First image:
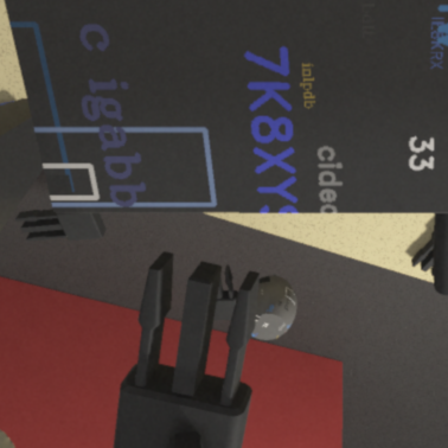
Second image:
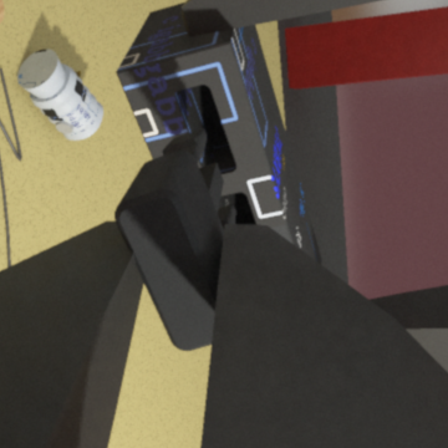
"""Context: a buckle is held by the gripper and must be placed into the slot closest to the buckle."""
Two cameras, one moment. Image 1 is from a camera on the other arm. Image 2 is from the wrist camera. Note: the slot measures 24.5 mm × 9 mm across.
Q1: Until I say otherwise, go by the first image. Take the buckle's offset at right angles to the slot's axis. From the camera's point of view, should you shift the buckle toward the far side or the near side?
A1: The far side
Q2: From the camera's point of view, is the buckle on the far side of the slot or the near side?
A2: The near side
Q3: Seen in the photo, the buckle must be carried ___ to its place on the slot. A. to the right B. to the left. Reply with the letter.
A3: B
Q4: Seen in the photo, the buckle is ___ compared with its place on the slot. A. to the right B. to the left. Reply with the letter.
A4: A
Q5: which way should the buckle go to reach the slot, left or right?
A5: left
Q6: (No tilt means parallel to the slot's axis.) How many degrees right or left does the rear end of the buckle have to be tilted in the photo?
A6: 14° right.
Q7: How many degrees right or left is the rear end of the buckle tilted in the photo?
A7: 14° left.
